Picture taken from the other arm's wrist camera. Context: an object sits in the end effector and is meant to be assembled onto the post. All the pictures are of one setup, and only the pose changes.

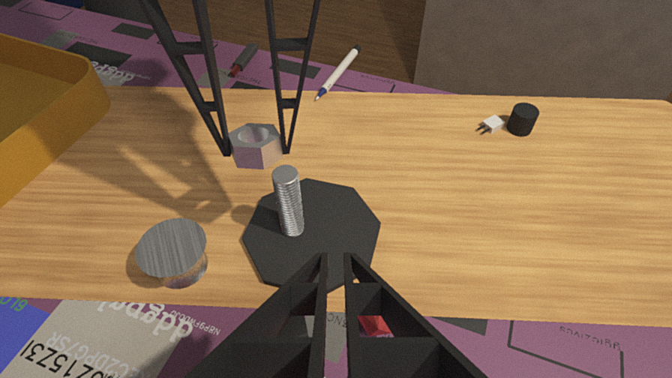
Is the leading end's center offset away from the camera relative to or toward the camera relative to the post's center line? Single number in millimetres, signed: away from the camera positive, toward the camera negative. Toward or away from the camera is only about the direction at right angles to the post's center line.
3.1
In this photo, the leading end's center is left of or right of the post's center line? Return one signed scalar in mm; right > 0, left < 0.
-13.4

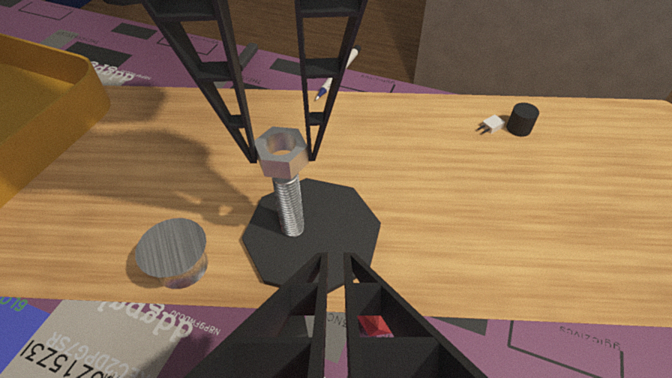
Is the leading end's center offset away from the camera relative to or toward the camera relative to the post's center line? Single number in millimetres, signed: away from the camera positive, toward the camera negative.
0.0
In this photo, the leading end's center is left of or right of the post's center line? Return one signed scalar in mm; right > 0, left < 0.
0.0
